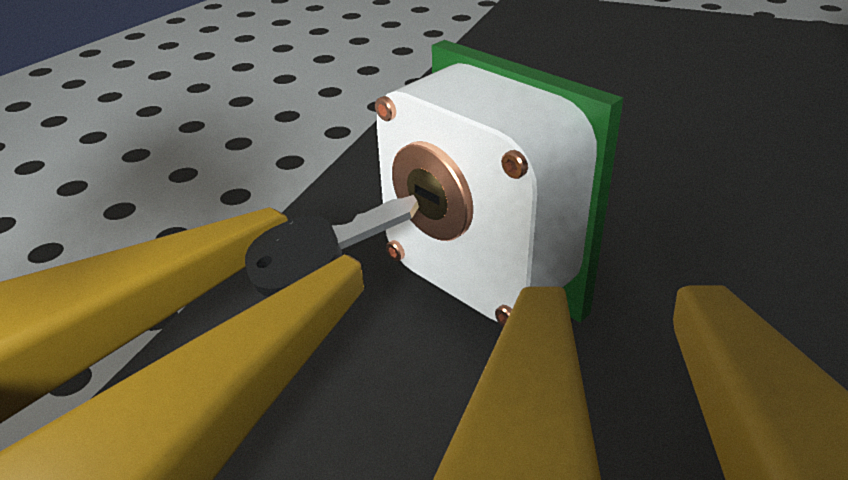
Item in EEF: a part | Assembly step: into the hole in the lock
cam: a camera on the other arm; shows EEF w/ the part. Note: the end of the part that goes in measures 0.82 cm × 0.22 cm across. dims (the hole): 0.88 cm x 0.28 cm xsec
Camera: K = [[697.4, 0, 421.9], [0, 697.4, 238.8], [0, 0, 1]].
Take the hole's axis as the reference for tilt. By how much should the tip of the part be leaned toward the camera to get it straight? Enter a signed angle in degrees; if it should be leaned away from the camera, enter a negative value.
-28°
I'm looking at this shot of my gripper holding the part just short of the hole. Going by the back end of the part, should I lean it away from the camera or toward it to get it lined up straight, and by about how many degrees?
Toward the camera, 28°
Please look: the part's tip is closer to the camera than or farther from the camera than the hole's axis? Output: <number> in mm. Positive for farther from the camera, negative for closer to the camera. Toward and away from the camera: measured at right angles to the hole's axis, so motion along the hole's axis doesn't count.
0.0
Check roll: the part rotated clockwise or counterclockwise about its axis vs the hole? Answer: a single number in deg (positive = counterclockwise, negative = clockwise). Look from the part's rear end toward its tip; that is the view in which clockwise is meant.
1
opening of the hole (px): x=426, y=194
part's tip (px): x=416, y=200
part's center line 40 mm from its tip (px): x=266, y=266
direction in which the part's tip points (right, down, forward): [0.91, -0.40, 0.11]
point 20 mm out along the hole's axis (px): x=367, y=229
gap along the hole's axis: 3.8 mm
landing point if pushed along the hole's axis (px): x=426, y=194
